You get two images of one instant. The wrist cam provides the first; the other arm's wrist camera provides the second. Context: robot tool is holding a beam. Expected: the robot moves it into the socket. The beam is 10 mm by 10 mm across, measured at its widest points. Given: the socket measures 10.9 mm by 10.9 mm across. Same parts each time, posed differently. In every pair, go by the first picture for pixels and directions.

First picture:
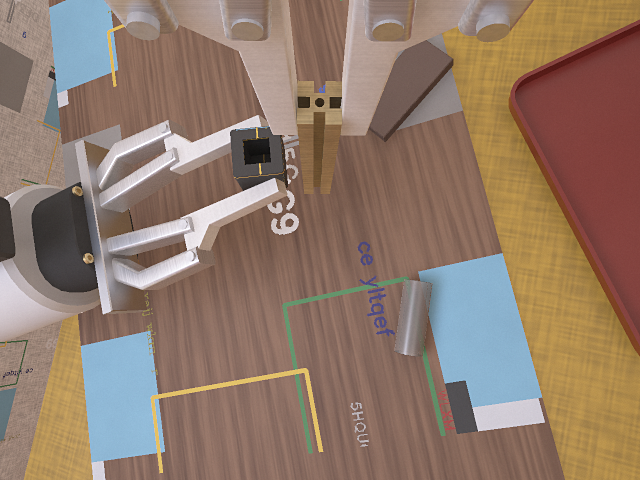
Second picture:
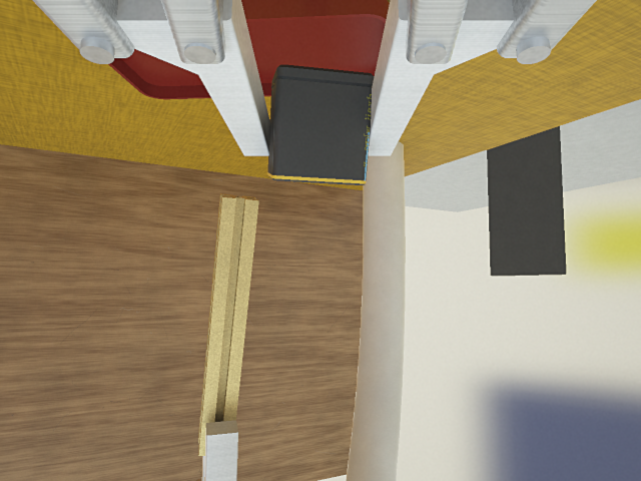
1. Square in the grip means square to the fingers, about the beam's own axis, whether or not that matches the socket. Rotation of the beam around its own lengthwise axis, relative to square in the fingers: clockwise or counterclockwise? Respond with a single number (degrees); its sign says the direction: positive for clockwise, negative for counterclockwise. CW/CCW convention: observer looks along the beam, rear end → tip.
0
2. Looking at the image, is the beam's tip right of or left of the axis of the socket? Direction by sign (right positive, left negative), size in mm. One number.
+21
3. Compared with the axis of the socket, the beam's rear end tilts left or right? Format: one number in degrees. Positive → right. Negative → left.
0
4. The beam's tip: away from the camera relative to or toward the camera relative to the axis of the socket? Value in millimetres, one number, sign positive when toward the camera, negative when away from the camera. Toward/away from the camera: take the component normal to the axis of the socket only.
+21
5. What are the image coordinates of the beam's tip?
(317, 181)
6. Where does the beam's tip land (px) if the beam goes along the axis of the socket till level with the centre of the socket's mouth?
(317, 186)

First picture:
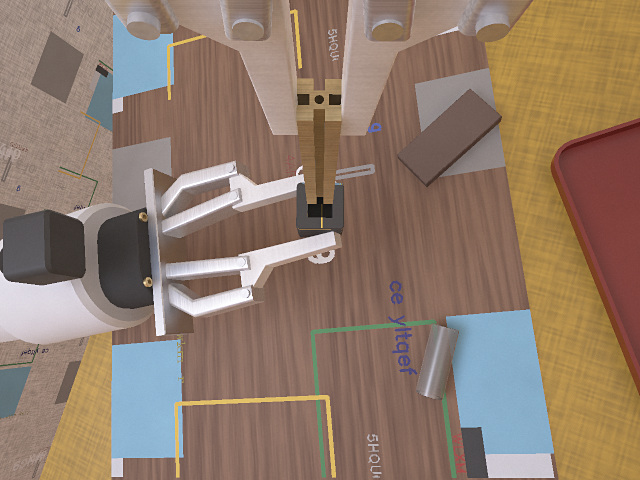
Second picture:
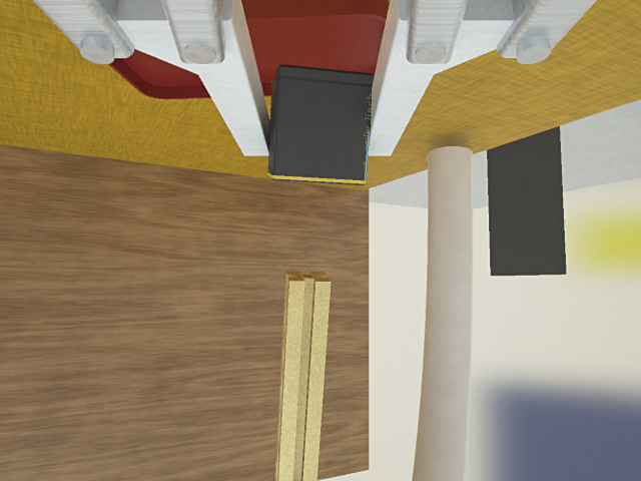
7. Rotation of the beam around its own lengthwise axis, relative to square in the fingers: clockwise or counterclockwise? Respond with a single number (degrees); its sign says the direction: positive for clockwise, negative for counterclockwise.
0
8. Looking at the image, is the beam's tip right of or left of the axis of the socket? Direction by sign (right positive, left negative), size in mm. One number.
0
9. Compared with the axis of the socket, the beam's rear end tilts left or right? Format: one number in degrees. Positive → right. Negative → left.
0
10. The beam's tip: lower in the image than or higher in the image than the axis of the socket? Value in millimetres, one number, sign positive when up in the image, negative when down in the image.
0
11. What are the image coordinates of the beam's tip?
(320, 191)
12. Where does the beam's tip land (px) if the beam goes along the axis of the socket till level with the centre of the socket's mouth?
(320, 205)
